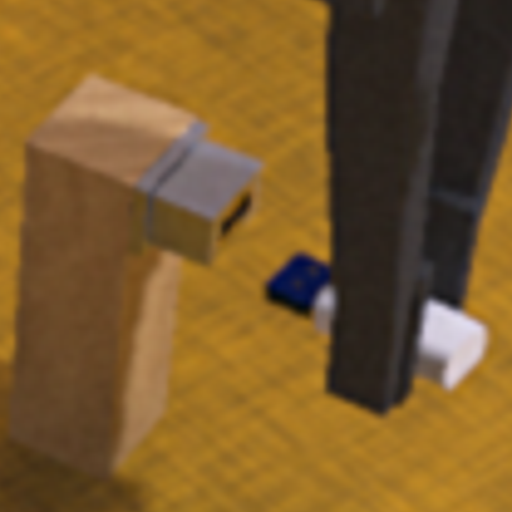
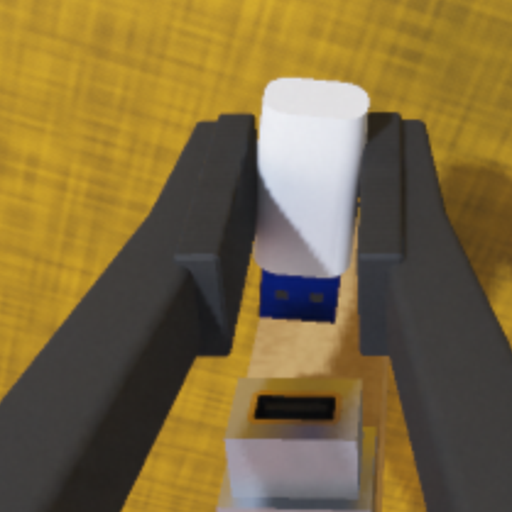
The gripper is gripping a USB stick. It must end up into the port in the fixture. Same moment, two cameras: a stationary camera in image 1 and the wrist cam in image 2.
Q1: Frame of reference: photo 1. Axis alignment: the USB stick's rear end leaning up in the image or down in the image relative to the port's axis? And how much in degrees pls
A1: 1 deg down

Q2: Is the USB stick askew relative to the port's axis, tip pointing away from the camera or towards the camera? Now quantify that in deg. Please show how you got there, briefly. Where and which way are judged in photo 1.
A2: If it were straight, the USB stick would be seen about 73° from end-on
It's seen about 65° from end-on
Its rear end leans 73 - 65 = 8° towards the camera, so its tip points away from the camera
=> 8 deg away

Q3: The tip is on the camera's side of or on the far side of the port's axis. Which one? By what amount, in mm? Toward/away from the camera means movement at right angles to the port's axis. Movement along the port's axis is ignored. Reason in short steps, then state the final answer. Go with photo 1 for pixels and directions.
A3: Photo 1: tip at (280, 274), port at (235, 215)
Photo 2: tip at (298, 311), port at (295, 407)
Let g be the gap along the axis, d the offset away from photo 1's camera, and s the offset downward in photo 1
s ≈ 7.1 mm
In photo 1 it looks 12.2 mm out along the axis: 0.95 g + 0.31 d = 12.2
In photo 2 it looks 1.6 mm across the axis (right is positive): -0.6 d + 0.8 s = 1.6
Solving: g = 10.6 mm, d = 6.8 mm
=> 6.8 mm to the far side
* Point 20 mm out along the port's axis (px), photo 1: (330, 254)
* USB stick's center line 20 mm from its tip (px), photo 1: (369, 314)
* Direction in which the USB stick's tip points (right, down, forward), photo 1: [-0.77, -0.41, 0.49]
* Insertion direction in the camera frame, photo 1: [-0.84, -0.39, 0.37]
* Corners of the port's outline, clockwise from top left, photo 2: (257, 395), (336, 396), (333, 420), (253, 419)
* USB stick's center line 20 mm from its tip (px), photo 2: (306, 215)
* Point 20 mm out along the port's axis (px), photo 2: (287, 308)
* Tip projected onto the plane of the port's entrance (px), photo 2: (301, 361)
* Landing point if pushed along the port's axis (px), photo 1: (231, 254)
